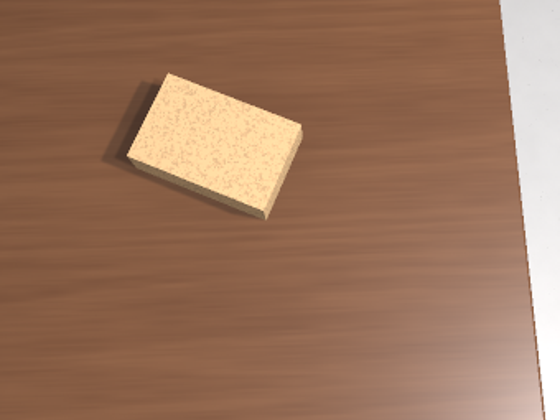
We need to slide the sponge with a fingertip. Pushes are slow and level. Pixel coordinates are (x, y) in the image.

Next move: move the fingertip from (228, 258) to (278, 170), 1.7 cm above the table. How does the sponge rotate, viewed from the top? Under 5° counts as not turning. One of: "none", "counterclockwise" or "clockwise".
counterclockwise
